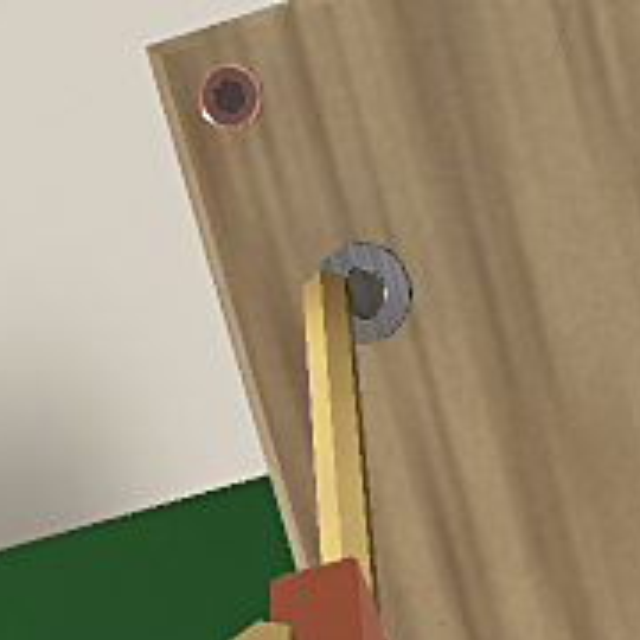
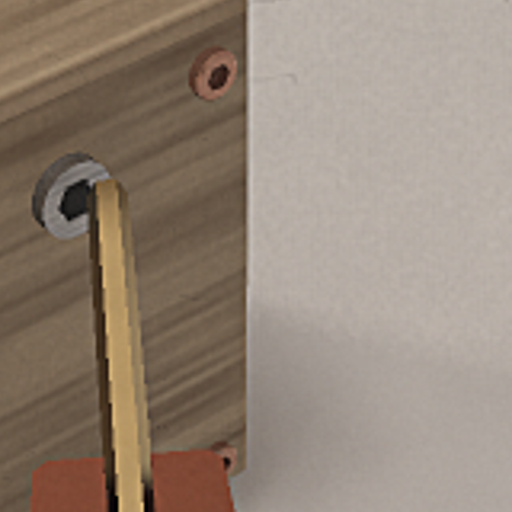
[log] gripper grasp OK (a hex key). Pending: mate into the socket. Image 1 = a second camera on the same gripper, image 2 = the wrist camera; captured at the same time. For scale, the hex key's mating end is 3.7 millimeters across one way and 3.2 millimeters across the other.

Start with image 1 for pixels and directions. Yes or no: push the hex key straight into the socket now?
No. Tilt the hex key's back end 8° to the left and 32° toward the top of the picture, pivoting on its tip. Shift the hex key 2.2 mm to the right and 0.5 mm toward the bottom of the picture. Then slide it straight in.
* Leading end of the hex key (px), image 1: [326, 288]
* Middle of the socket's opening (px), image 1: [360, 294]
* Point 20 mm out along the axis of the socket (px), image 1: [332, 306]
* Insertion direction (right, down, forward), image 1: [0.11, -0.28, 0.95]
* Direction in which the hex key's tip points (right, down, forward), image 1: [-0.04, -0.75, 0.66]
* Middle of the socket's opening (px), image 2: [77, 200]
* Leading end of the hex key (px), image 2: [107, 193]
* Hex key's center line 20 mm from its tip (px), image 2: [118, 337]
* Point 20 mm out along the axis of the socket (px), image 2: [215, 310]
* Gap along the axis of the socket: 3.1 mm
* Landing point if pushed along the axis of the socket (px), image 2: [86, 177]
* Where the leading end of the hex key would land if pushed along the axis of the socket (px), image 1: [331, 286]
